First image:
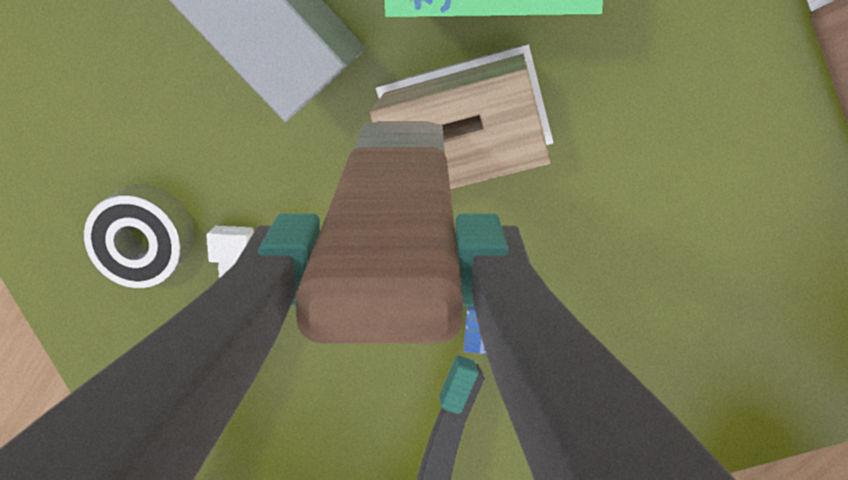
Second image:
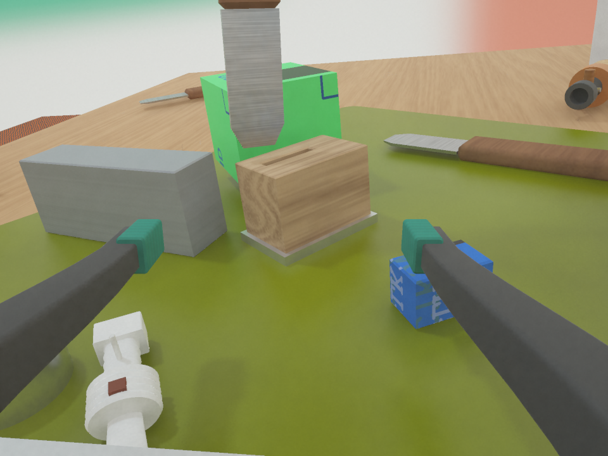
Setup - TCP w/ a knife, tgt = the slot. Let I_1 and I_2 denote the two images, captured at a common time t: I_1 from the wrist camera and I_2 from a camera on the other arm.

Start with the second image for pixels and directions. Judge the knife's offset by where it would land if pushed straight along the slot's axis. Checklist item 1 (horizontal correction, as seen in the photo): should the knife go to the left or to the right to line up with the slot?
Right

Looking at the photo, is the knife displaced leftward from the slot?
Yes

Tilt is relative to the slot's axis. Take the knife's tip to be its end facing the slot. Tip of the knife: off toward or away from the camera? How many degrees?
Toward, 3°

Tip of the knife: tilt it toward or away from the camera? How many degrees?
Away, 3°

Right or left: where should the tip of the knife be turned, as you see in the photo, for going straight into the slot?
right

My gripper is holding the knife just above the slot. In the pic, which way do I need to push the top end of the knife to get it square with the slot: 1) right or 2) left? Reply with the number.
2
